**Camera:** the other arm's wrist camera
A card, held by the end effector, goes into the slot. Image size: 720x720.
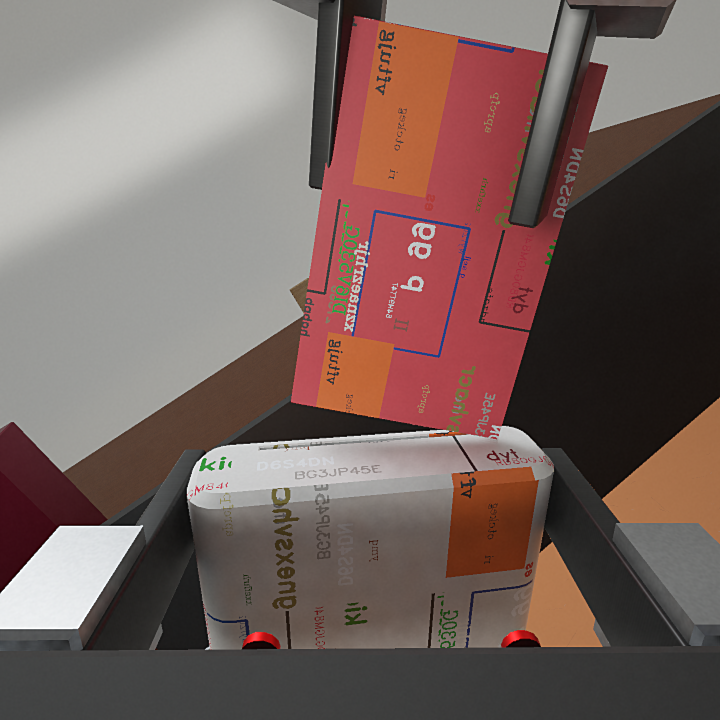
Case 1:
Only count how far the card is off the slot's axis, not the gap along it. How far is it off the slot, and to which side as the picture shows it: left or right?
7.0 mm to the right

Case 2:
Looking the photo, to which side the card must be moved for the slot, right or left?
Left

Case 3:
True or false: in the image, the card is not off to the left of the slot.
True

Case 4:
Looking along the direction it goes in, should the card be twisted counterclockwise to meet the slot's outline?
Yes.

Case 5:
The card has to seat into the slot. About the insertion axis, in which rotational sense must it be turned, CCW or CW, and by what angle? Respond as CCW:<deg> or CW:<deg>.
CCW:11

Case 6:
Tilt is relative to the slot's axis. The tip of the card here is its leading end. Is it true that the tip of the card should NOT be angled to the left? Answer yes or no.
yes

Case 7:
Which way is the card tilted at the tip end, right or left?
Left

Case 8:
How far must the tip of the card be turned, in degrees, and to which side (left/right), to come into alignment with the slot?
10 degrees, right

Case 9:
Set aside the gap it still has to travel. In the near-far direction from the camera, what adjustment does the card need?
Move it nearer the camera.

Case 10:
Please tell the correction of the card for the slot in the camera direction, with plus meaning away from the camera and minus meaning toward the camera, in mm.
-1.8 mm

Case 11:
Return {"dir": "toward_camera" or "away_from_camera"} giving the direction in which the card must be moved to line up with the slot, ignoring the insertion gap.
{"dir": "toward_camera"}

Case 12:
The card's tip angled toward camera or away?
toward

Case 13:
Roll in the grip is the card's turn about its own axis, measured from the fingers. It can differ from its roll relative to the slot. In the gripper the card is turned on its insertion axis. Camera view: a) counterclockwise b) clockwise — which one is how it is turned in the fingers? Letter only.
a
